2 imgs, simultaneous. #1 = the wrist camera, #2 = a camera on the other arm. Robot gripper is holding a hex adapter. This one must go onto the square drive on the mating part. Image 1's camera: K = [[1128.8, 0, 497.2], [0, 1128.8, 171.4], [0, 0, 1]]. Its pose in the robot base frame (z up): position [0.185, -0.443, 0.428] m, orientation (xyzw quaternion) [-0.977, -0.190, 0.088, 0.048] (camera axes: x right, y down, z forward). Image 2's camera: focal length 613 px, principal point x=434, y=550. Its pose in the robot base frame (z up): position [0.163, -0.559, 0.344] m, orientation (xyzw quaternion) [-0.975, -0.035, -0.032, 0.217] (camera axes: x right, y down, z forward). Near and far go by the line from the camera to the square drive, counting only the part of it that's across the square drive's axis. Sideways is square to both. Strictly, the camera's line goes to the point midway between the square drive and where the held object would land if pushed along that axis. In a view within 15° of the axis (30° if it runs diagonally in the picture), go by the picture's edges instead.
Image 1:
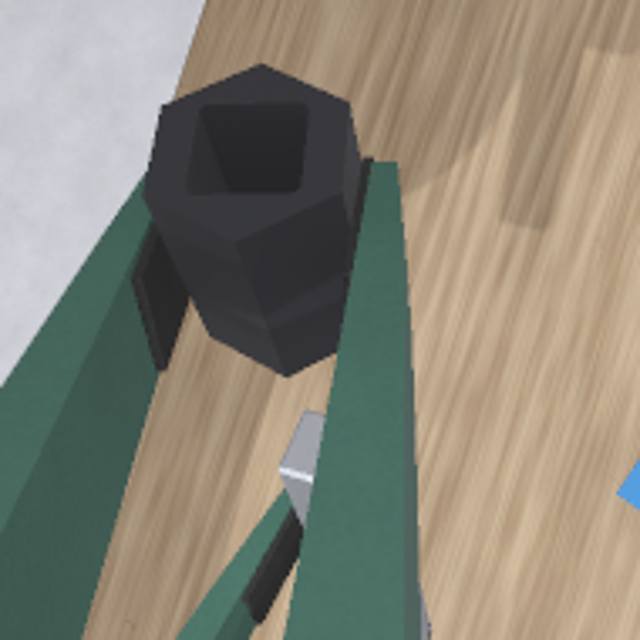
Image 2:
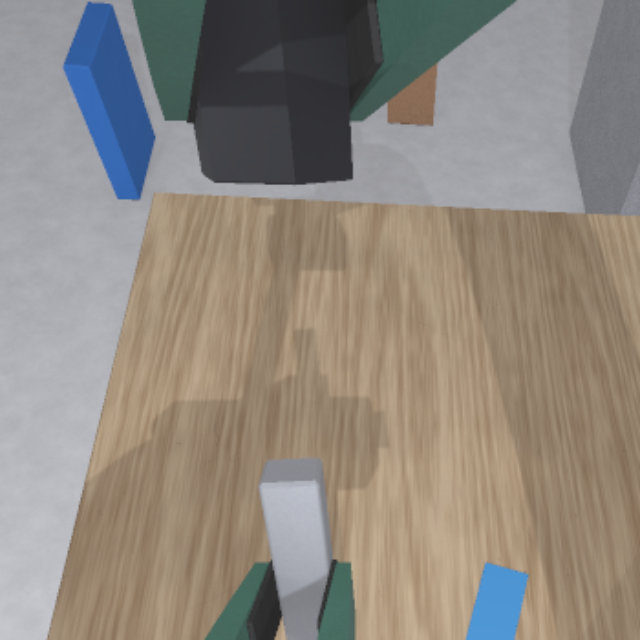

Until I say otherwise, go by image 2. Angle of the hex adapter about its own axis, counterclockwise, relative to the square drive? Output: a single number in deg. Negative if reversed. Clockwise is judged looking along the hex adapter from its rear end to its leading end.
18
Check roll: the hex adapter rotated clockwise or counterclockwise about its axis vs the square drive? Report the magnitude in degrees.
18° counterclockwise
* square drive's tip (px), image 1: x=322, y=447
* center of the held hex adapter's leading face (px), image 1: x=296, y=294
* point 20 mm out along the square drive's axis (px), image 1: x=304, y=395
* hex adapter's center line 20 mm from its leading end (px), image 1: x=270, y=214
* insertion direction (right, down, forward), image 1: [0.02, 0.62, 0.79]
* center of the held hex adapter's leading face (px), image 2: x=277, y=177
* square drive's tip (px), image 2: x=291, y=469
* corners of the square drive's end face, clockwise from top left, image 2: x=267, y=460, x=318, y=457, x=315, y=480, x=261, y=483
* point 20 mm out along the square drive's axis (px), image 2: x=277, y=378
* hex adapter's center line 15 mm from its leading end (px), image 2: x=264, y=63
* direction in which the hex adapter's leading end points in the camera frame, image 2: [-0.02, 0.81, 0.58]
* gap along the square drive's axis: 5.41 cm
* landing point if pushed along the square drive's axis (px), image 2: x=313, y=469
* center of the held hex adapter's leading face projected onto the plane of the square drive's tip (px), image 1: x=346, y=456
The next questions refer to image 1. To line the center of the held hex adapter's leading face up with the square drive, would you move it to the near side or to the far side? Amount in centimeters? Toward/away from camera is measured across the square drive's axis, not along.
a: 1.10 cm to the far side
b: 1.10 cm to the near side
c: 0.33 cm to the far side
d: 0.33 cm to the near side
c
